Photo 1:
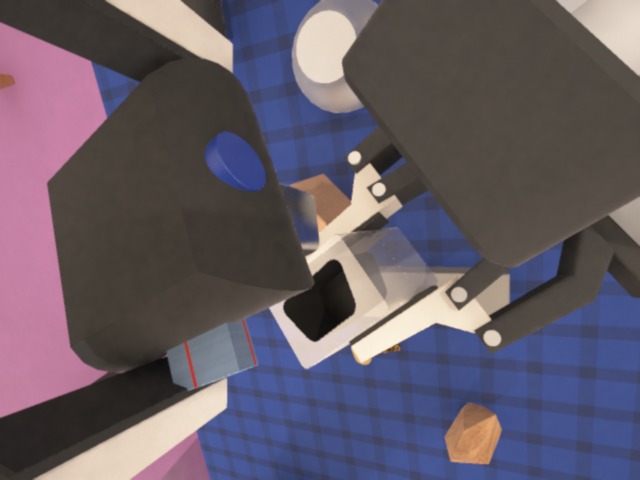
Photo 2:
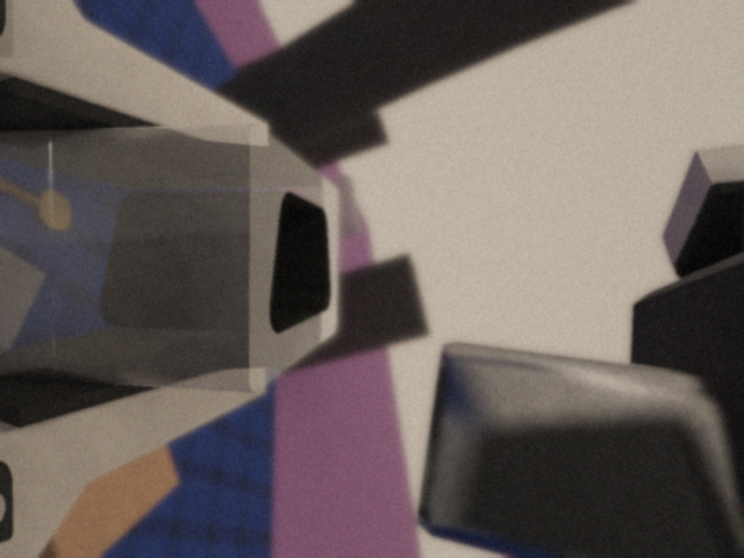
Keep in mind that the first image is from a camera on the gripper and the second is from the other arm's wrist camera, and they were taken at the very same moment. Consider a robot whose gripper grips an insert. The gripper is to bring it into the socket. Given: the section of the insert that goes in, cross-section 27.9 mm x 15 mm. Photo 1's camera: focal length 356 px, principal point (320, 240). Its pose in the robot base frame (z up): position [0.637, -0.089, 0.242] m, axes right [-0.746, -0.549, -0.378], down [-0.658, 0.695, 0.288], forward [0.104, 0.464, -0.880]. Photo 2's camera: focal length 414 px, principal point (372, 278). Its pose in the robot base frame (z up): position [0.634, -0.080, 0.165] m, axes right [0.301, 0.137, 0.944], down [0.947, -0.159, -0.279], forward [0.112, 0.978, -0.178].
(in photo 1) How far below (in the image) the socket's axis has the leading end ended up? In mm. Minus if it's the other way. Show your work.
Leading end at (283, 239), socket at (320, 304)
Gap along the axis ≈ 20.3 mm
Pushed straight in, it lands at (325, 235)
Its miss has a component of 65.9 px toward the top of the picture
Scale that way ≈ 3.09 px/mm
Offset = 65.9 / 3.09 = 21.3 mm
Answer: -21.3
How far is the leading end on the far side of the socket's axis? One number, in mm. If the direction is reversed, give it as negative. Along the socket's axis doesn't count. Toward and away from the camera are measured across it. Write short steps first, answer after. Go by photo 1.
Photo 1: leading end at (283, 239), socket at (320, 304)
Photo 2: leading end at (444, 412), socket at (308, 260)
Let g be the gap along the axis, d the offset away from photo 1's camera, and s the offset downward in photo 1
s ≈ -21.3 mm
In photo 1 it looks 3.4 mm out along the axis: 0.63 g + 0.77 d + 0.11 s = 3.4
In photo 2 it looks 14.7 mm out along the axis: 0.96 g + 0.26 d + 0.11 s = 14.7
Solving: g = 20.2 mm, d = -9.1 mm
Answer: -9.1
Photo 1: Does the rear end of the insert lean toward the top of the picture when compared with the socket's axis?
yes
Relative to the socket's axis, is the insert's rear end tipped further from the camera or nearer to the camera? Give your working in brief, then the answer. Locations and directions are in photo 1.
Leading end at (283, 239)
30 mm back along its center line: (194, 229)
If it were straight, that would be at (186, 250)
The difference has a component of 11.4 px nearer to the camera
At about 2.99 px/mm, that's 11.4 / 2.99 = 3.8 mm
Its rear end leans asin(3.8 / 30) = 7° that way, so its leading end points further from the camera
Answer: nearer
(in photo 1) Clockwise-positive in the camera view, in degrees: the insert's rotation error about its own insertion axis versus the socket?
12°
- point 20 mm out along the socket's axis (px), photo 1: (278, 320)
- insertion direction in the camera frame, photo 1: [0.59, -0.07, 0.81]
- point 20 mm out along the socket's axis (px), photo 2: (440, 263)
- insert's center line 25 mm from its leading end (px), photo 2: (723, 463)
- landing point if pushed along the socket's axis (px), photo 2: (264, 400)
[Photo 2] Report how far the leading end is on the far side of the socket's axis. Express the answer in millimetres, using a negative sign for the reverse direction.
-14.1
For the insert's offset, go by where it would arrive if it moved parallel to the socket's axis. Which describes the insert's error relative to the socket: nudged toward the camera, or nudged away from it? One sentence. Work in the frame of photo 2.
It's nudged toward the camera.
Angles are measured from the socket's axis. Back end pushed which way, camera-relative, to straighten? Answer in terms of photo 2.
Away from the camera.
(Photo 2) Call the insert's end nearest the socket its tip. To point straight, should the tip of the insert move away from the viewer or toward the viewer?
toward
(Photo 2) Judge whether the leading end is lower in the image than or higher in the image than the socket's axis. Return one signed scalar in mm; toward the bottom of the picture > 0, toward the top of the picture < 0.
+18.4
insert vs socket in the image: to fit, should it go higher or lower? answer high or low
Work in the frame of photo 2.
high
